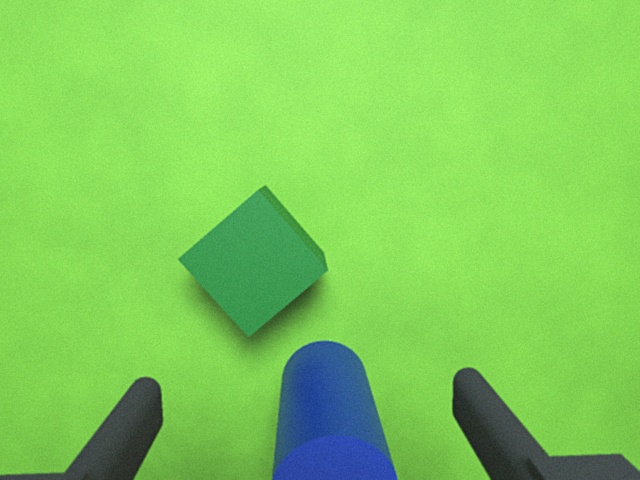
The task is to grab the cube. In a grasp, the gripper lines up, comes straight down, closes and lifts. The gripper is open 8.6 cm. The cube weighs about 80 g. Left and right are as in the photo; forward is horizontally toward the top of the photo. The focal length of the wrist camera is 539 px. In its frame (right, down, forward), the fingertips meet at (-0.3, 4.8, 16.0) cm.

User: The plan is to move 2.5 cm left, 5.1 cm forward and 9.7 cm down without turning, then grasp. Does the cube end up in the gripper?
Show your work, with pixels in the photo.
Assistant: Open fingertips: (156, 204) and (344, 201)
Their height above the table: 1.9 cm
Way in: clear.
The fingers overlap it by 2.5 cm from their tips.
They meet a corner or a slope.
That's too steep for friction to hold.
Answer: No
